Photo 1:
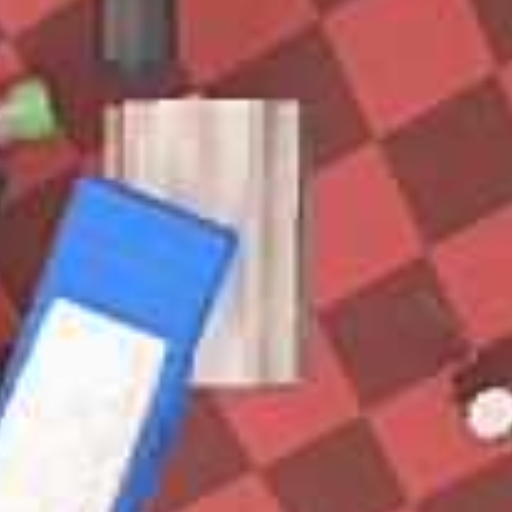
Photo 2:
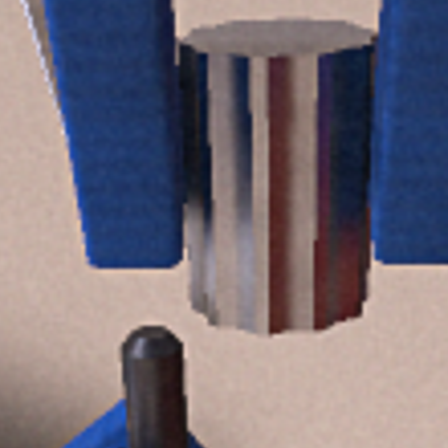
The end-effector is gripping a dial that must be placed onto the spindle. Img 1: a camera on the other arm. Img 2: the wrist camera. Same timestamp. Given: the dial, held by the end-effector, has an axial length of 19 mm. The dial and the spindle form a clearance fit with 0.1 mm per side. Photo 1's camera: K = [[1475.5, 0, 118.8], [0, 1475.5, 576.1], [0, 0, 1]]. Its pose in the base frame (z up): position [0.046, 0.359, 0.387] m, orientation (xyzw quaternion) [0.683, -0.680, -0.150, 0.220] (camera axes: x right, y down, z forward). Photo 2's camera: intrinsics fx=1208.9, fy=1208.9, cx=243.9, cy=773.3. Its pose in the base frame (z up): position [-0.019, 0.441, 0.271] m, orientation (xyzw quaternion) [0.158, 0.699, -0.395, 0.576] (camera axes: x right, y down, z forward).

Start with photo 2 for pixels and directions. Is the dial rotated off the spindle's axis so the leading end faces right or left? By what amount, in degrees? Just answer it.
0°
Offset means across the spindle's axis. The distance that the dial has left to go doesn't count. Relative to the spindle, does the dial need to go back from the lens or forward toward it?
Forward toward the lens, 3.5 mm.
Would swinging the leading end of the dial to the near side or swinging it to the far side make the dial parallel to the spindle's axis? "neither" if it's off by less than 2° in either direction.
neither
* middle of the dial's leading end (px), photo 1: (209, 109)
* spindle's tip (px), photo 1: (136, 80)
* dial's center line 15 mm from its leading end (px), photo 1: (206, 322)
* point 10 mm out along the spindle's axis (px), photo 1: (136, 238)
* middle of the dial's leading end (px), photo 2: (279, 302)
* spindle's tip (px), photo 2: (150, 332)
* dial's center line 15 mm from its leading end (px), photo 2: (278, 99)
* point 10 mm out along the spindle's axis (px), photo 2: (141, 200)
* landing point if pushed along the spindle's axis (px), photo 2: (279, 311)
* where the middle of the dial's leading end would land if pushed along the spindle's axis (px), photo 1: (209, 97)
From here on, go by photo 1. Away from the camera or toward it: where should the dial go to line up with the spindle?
Toward it
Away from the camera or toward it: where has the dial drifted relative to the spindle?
Away from it
